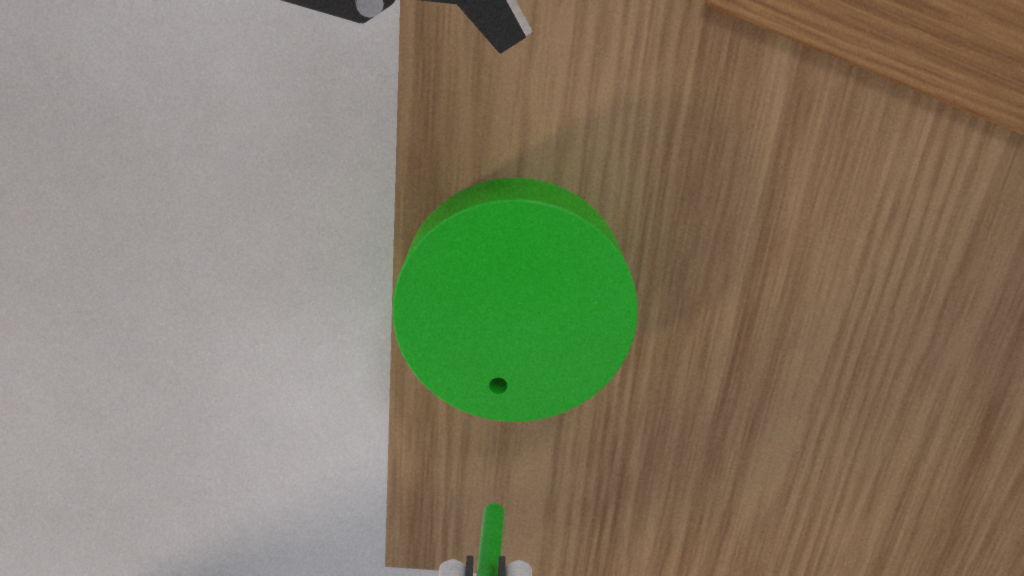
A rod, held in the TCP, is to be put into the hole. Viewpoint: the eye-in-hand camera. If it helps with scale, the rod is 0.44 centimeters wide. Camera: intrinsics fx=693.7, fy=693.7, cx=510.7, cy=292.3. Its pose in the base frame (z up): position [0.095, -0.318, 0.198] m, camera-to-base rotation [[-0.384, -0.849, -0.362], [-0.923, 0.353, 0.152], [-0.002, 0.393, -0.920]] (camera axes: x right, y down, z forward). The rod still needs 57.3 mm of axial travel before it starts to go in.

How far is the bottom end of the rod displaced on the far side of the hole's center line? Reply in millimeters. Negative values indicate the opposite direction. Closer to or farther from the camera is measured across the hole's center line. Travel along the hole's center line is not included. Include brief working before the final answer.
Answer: Leading end at [494, 511], hole at [498, 385]
Gap along the axis ≈ 57.3 mm
Pushed straight in, it lands at [499, 375]
Its miss has a component of 10.5 px towards the camera
Scale that way ≈ 3.01 px/mm
Offset = 10.5 / 3.01 = 3.5 mm
So: -3.5
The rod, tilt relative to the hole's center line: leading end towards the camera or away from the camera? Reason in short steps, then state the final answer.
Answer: If it were straight, the rod would be seen about 41° from end-on
It's seen about 43° from end-on
Its tail end leans 43 - 41 = 2° away from the camera, so its leading end points towards the camera
So: towards
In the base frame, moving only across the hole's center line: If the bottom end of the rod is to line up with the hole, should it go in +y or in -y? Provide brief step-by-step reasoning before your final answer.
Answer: Move right ≈ -0.1 mm, along [-0.42, -0.91, 0.00]
Move away from the camera ≈ 3.5 mm, along [-0.91, 0.42, 0.00]
y: -0.1 × -0.91 + 3.5 × 0.42 = 1.6 mm
So: +y
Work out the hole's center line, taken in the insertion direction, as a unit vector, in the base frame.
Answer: [0.00, 0.00, -1.00]
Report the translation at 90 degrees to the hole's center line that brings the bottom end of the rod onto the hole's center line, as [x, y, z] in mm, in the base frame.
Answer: [-3.1, 1.6, 0.0]
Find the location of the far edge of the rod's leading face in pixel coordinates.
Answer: [493, 519]
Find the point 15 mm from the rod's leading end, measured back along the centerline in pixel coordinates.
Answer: [488, 566]
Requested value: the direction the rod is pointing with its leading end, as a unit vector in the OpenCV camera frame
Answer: [0.05, -0.42, 0.91]
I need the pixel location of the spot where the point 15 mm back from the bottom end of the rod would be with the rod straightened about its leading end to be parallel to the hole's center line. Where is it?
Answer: [492, 564]
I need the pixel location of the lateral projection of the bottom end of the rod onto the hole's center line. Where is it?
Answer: [493, 524]
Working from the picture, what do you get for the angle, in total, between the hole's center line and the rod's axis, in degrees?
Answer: 3°
